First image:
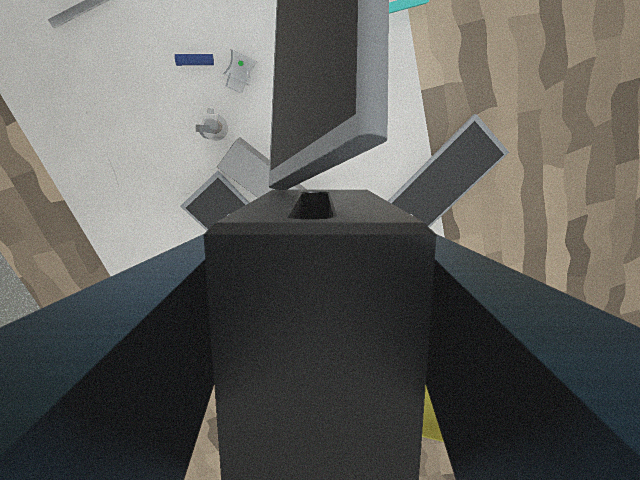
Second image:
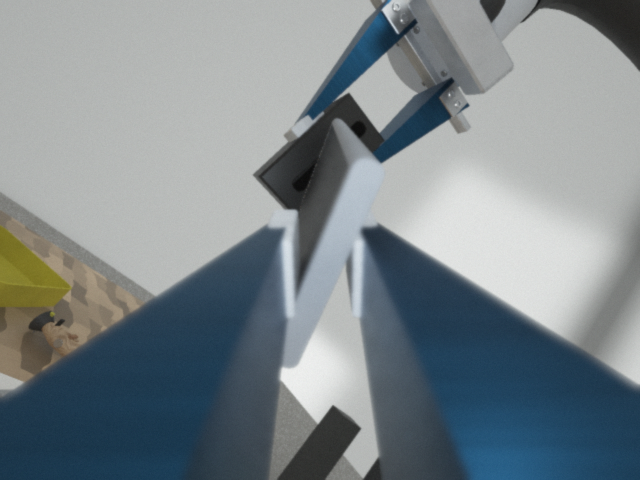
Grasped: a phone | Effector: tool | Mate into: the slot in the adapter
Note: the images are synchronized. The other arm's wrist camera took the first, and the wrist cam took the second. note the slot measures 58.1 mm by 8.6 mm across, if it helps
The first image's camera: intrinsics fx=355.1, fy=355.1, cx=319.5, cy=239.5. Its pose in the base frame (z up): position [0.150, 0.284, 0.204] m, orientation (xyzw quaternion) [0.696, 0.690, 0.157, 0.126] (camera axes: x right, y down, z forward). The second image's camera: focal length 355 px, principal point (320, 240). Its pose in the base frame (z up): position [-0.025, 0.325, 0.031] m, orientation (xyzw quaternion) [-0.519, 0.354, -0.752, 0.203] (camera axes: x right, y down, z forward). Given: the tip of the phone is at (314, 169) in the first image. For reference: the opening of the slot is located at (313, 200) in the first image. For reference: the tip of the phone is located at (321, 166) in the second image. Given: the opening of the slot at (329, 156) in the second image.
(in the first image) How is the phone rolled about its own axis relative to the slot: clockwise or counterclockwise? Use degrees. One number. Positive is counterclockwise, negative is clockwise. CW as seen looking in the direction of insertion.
+29
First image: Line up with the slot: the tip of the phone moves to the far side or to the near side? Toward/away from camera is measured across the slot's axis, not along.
Near side
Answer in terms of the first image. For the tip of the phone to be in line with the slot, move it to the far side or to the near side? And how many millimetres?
Near side, 9.4 mm
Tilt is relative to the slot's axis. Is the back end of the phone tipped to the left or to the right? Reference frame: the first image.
right
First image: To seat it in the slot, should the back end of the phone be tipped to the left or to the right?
left
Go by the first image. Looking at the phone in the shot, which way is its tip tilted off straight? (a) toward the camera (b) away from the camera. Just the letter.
a
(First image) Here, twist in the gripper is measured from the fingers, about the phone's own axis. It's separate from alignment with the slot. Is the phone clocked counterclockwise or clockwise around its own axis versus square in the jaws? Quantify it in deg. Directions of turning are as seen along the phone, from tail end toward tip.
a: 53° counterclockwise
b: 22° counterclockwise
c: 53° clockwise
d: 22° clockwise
d
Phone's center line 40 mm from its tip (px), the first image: (318, 31)
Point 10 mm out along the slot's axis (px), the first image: (313, 160)
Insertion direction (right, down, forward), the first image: [0.00, 0.98, 0.21]
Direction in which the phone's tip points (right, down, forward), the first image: [-0.03, 1.00, -0.10]
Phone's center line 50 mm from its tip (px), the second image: (321, 186)
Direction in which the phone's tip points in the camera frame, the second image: [0.00, -0.38, 0.93]
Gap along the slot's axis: 7.6 mm
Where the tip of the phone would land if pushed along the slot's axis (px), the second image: (318, 166)
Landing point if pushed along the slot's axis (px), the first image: (314, 197)
